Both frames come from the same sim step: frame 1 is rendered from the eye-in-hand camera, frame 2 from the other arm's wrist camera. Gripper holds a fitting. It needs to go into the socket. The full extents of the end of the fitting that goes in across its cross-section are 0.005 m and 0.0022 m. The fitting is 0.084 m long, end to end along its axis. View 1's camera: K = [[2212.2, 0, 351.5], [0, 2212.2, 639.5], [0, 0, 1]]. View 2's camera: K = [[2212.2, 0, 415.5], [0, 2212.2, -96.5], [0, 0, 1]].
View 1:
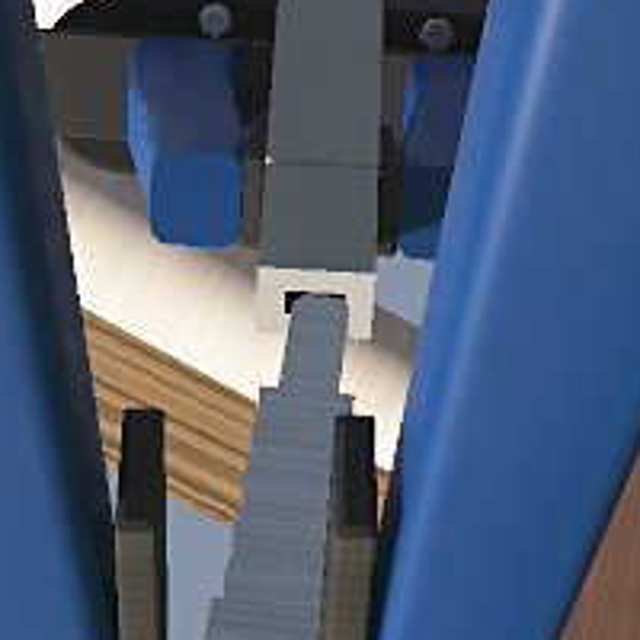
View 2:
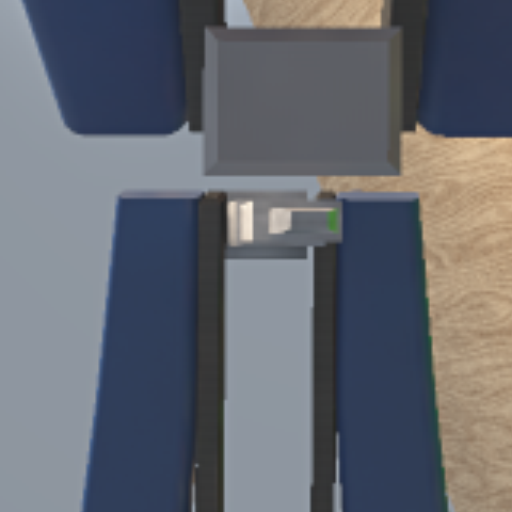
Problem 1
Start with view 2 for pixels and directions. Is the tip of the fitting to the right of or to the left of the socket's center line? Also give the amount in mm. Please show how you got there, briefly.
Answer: Leading end at (309, 220), socket at (303, 91)
Gap along the axis ≈ 11.7 mm
Pushed straight in, it lands at (310, 230)
Its miss has a component of 7.4 px to the right
Scale that way ≈ 12.84 px/mm
Offset = 7.4 / 12.84 = 0.6 mm
Answer: 0.6 mm right
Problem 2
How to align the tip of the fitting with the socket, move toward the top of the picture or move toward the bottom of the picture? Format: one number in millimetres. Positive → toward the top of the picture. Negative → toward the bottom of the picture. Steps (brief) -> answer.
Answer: Leading end at (309, 220), socket at (303, 91)
Gap along the axis ≈ 11.7 mm
Pushed straight in, it lands at (310, 230)
Its miss has a component of 139.5 px toward the bottom of the picture
Scale that way ≈ 12.9 px/mm
Offset = 139.5 / 12.9 = 10.8 mm
Answer: 10.8
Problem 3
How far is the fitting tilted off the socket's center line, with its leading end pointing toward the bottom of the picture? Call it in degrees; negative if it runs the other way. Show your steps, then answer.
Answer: Leading end at (309, 220)
50 mm back along its center line: (274, 223)
If it were straight, that would be at (308, 187)
The difference has a component of 36.2 px toward the bottom of the picture
At about 9.56 px/mm, that's 36.2 / 9.56 = 3.8 mm
Its back end leans asin(3.8 / 50) = 4° that way, so its leading end points toward the top of the picture
Answer: -4
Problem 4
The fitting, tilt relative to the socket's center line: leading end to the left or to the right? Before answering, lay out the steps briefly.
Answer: Leading end at (309, 220)
50 mm back along its center line: (274, 223)
If it were straight, that would be at (308, 187)
The difference has a component of 33.9 px to the left
At about 9.5 px/mm, that's 33.9 / 9.5 = 3.6 mm
Its back end leans asin(3.6 / 50) = 4° that way, so its leading end points to the right
Answer: right
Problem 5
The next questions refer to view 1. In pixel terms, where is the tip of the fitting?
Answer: (322, 302)
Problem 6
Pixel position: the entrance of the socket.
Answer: (314, 303)
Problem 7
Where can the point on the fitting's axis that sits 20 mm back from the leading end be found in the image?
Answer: (298, 452)
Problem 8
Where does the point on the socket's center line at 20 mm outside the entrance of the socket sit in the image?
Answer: (307, 455)
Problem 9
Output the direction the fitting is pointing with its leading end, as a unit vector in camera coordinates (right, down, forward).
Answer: [0.09, -0.72, 0.69]
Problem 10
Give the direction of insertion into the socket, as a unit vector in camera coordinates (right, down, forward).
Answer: [0.02, -0.77, 0.63]
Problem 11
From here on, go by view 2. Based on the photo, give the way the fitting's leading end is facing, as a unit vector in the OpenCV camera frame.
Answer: [0.12, -0.15, -0.98]
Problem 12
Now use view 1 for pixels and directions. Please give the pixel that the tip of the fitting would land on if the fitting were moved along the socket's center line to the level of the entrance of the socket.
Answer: (326, 215)
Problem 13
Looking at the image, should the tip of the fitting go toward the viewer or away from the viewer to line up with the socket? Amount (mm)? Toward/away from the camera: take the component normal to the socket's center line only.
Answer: 10.8 mm away
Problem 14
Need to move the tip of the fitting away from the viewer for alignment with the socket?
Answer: yes
